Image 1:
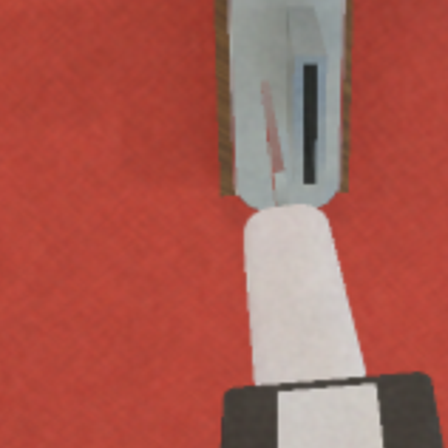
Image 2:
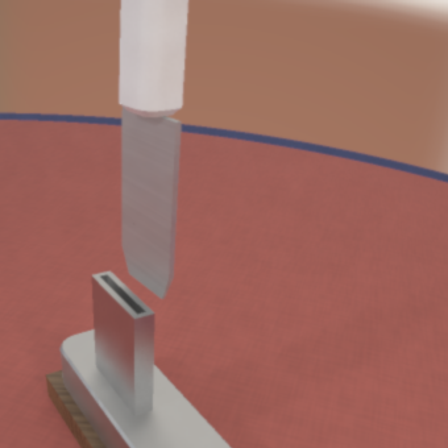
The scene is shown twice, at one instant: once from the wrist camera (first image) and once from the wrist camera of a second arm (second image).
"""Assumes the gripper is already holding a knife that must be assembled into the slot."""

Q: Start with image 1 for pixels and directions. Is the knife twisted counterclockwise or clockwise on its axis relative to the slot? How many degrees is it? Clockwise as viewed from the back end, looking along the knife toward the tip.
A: counterclockwise, 5°

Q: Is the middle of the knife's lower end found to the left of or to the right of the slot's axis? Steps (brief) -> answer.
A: Tip at x=269, y=126, slot at x=310, y=125
Gap along the axis ≈ 0.5 mm
Pushed straight in, it lands at x=269, y=125
Its miss has a component of 40.7 px left
Scale that way ≈ 5.37 px/mm
Offset = 40.7 / 5.37 = 7.6 mm
=> left

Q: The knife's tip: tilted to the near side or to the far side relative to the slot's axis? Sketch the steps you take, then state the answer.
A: If it were straight, the knife would be seen about 22° from end-on
It's seen about 20° from end-on
Its back end leans 22 - 20 = 2° to the near side, so its tip points to the far side
=> far side

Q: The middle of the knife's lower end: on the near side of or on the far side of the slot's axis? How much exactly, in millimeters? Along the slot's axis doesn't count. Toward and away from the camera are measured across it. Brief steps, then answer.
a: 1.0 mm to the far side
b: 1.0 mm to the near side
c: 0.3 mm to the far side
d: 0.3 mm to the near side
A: Image 1: tip at x=269, y=126, slot at x=310, y=125
Image 2: tip at x=146, y=285, slot at x=121, y=293
Let g be the gap along the axis, d the offset away from image 1's camera, and s the offset to the right in image 1
s ≈ -7.6 mm
In image 1 it looks -1.1 mm out along the axis: 0.38 g + 0.92 d + 0.05 s = -1.1
In image 2 it looks 2.0 mm out along the axis: 0.87 g + 0.41 d - 0.26 s = 2.0
Solving: g = 0.5 mm, d = -1.0 mm
=> b
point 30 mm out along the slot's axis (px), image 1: x=322, y=196
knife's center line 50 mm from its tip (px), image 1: x=288, y=248
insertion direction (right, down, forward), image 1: [-0.09, -0.52, 0.85]
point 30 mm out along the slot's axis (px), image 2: x=120, y=189
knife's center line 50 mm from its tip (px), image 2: x=150, y=109
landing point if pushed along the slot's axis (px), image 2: x=146, y=287
